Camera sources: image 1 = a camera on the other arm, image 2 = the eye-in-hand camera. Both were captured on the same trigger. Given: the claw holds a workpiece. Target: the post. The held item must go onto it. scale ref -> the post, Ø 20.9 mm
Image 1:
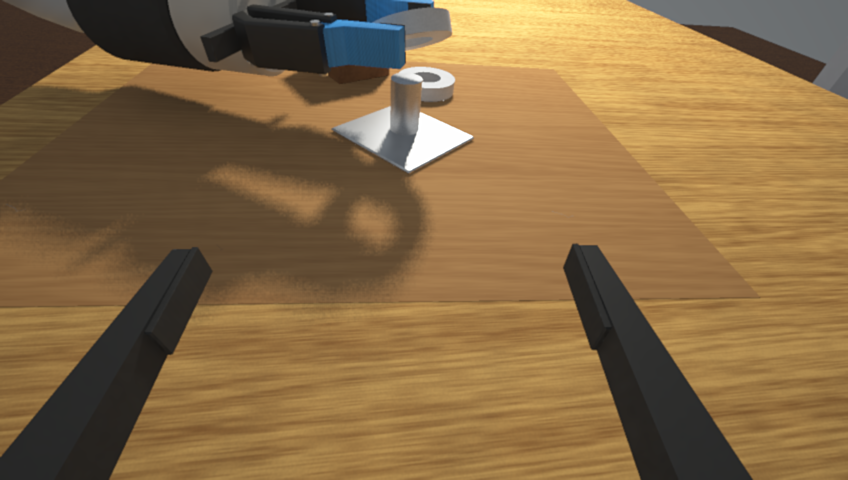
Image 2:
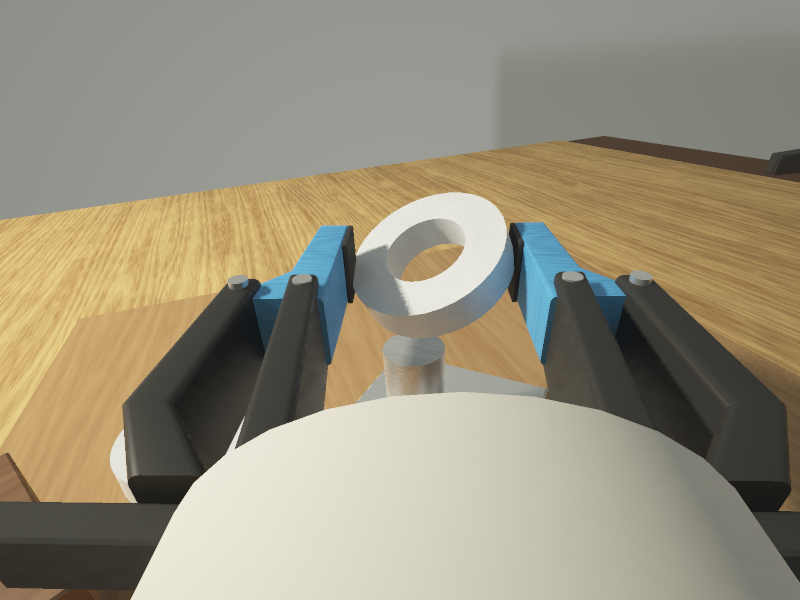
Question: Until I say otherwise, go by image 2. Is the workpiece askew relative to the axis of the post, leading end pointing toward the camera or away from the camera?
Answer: Away

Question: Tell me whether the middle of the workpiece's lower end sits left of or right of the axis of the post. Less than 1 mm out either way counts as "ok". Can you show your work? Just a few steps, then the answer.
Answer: Leading end at (437, 273), post at (413, 347)
Gap along the axis ≈ 24.8 mm
Pushed straight on, it lands at (438, 338)
Its miss has a component of 25.7 px right
Scale that way ≈ 2.95 px/mm
Offset = 25.7 / 2.95 = 8.7 mm
Answer: Right

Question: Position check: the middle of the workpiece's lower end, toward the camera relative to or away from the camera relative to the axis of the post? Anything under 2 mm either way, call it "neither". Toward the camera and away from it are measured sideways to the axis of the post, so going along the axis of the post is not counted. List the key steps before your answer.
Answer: Image 2: leading end at (437, 273), post at (413, 347)
Image 1: leading end at (411, 42), post at (406, 78)
Let g be the gap along the axis, d the offset away from image 2's camera, and s the offset to the right in image 2
s ≈ 8.7 mm
In image 2 it looks 23.2 mm out along the axis: 0.83 g + 0.56 d - 0.02 s = 23.2
In image 1 it looks 2.3 mm across the axis (right is positive): 0.96 d - 0.29 s = 2.3
Solving: g = 24.8 mm, d = 5.0 mm
Answer: Away

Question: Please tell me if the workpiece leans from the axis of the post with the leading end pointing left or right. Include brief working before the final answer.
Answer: Leading end at (437, 273)
10 mm back along its center line: (426, 252)
If it were straight, that would be at (436, 243)
The difference has a component of 10.7 px left
At about 3.28 px/mm, that's 10.7 / 3.28 = 3.3 mm
Its rear end leans asin(3.3 / 10) = 19° that way, so its leading end points right
Answer: Right
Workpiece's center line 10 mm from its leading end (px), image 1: (408, 24)
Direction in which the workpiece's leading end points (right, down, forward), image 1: [0.18, 0.94, 0.30]
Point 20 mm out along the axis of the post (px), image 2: (410, 294)
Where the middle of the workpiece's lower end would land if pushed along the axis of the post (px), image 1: (409, 84)

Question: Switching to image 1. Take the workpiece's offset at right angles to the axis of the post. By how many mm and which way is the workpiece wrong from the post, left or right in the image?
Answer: 2.3 mm right

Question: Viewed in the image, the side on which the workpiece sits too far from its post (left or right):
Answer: Right
